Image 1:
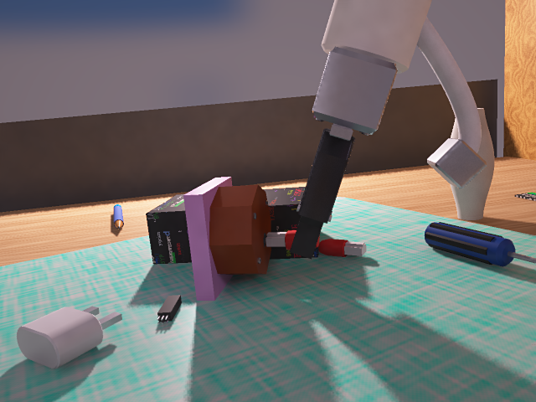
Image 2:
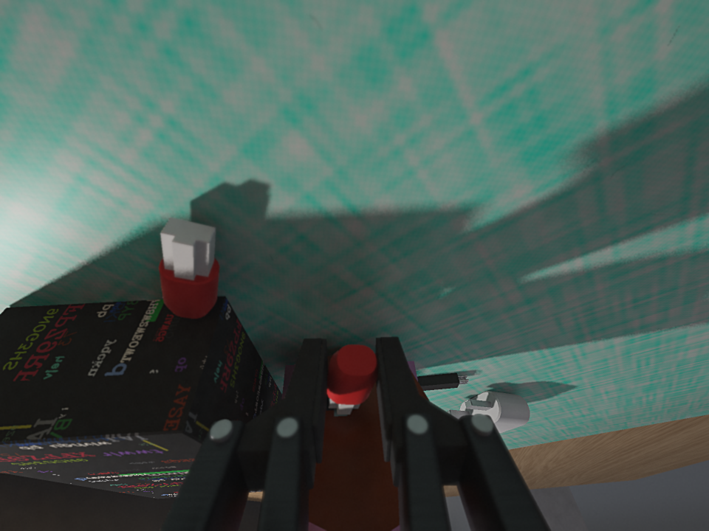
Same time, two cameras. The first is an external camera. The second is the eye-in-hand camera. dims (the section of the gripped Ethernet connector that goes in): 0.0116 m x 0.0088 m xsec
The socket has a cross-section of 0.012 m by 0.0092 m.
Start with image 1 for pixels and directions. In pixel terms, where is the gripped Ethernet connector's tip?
(268, 240)

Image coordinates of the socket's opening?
(265, 240)

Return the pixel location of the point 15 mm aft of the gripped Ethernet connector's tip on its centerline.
(287, 240)

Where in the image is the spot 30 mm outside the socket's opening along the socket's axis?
(304, 239)

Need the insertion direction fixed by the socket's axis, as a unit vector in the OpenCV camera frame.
[-0.98, 0.05, 0.21]

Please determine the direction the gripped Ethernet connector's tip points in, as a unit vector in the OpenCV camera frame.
[-0.95, 0.04, 0.30]

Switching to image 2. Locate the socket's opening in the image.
(340, 400)

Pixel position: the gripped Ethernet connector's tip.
(343, 399)

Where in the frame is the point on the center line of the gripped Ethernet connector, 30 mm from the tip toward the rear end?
(353, 369)

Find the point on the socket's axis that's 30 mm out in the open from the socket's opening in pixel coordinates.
(341, 370)

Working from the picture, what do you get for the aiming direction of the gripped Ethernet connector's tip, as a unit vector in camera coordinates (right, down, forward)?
[-0.14, 0.67, 0.73]

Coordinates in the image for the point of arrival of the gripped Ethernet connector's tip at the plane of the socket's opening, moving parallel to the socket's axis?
(343, 401)

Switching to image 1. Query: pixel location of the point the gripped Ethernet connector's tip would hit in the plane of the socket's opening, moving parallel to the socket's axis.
(264, 240)

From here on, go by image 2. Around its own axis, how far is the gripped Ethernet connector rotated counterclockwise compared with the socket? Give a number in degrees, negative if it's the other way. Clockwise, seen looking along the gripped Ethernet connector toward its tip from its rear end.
-2

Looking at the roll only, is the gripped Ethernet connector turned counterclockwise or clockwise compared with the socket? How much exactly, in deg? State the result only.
Clockwise, 2°

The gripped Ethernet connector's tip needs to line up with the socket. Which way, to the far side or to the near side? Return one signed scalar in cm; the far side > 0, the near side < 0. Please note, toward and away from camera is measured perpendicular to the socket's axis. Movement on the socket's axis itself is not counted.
0.03

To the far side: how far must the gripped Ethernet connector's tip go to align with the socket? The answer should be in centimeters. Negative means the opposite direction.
0.03

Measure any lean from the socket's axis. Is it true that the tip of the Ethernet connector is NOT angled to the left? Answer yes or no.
no

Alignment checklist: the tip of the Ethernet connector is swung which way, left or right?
left

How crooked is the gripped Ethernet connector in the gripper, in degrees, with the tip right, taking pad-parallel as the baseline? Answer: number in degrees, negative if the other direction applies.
-8

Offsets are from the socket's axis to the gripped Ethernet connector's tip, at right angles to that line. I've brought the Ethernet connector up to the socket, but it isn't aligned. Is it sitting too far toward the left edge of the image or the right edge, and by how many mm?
The right edge, 1.1 mm

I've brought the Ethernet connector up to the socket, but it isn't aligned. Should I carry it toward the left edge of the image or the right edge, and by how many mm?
The left edge, 1.1 mm
